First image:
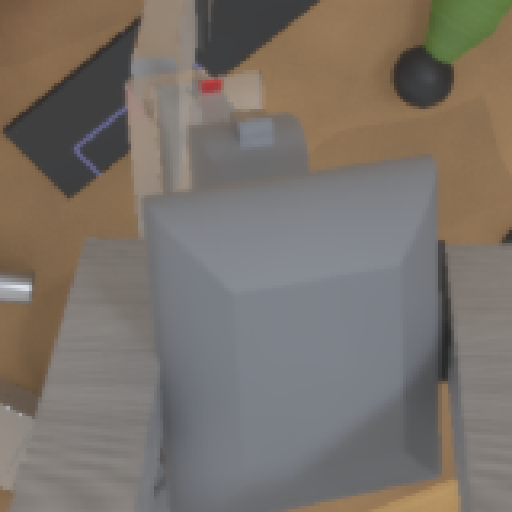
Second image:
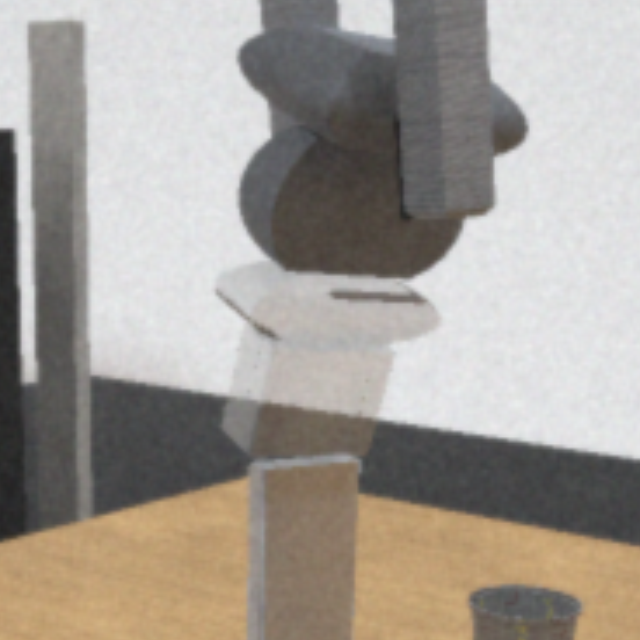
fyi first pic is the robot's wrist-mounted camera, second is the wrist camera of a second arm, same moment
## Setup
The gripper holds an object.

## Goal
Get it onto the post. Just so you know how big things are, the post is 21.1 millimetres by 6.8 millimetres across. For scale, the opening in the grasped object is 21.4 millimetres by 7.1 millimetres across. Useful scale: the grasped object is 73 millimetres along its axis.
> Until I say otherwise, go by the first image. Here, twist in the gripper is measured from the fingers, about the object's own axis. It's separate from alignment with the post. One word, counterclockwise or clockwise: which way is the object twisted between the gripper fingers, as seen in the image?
counterclockwise

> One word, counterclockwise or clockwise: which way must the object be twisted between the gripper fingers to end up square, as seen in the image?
clockwise

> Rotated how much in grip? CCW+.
+3°

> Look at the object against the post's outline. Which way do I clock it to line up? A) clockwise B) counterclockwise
A

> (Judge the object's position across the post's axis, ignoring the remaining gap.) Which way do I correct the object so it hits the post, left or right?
left

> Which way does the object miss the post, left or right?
right

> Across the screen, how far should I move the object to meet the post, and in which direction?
2.9 mm to the left

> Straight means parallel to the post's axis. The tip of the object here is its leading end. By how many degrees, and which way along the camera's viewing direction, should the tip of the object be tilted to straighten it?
7° toward the camera

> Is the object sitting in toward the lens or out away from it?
out

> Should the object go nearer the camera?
Yes

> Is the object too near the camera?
No

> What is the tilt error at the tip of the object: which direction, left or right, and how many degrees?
Left, 15°

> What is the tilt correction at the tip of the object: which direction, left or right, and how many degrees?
Right, 15°

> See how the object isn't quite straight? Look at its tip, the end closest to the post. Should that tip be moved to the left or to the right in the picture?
Right
